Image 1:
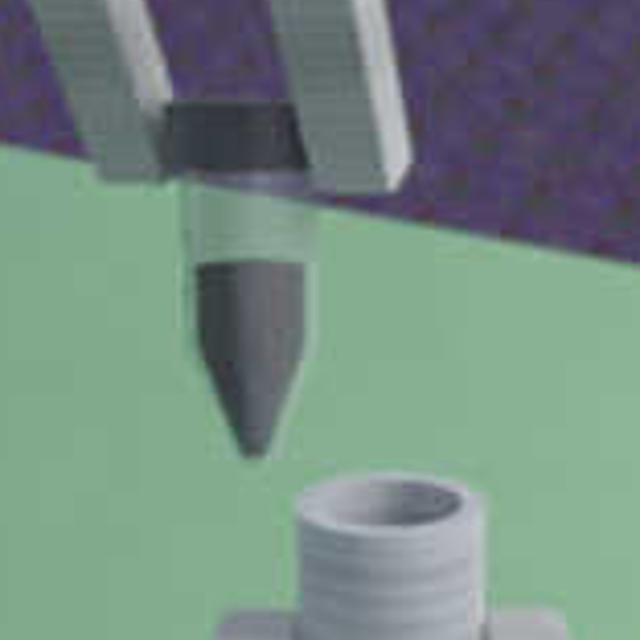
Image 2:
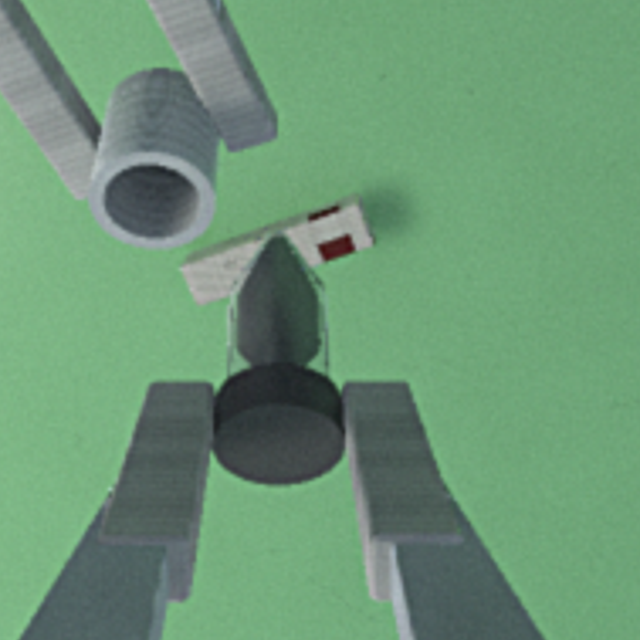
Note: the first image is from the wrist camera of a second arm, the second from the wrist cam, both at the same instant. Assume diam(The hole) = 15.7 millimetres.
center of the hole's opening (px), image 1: (390, 502)
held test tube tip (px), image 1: (254, 460)
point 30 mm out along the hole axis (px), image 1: (390, 221)
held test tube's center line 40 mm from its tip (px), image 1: (246, 115)
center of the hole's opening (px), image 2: (152, 202)
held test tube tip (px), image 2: (277, 238)
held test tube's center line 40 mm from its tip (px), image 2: (278, 437)
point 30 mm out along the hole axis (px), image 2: (133, 342)
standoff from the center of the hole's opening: 0 mm
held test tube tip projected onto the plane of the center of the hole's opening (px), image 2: (277, 238)
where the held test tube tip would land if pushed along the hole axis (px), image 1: (254, 461)

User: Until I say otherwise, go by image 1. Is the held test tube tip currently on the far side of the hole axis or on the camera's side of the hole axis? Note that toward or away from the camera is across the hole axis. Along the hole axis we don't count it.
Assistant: far side

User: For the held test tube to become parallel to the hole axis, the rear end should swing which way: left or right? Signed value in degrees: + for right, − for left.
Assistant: 0

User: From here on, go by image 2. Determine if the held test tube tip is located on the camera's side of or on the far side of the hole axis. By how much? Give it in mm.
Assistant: far side, 6 mm

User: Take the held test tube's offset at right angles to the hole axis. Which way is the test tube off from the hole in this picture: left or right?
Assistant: right
